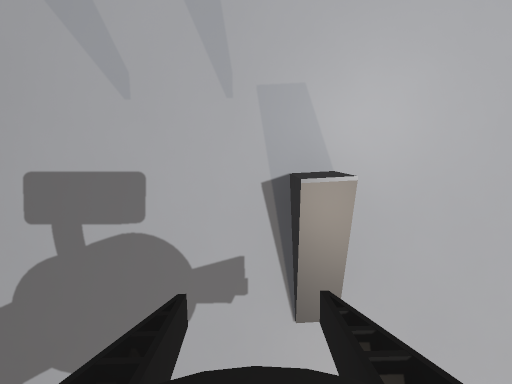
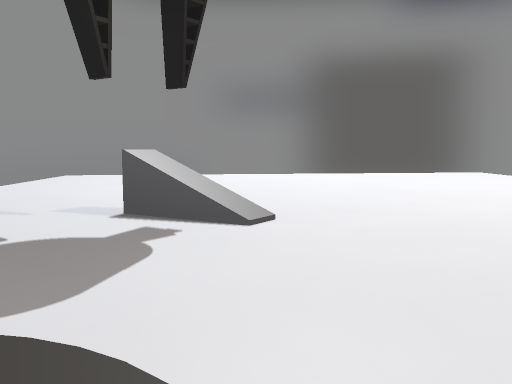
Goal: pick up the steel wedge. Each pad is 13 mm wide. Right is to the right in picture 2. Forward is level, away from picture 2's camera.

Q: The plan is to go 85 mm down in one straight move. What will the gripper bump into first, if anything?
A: The steel wedge
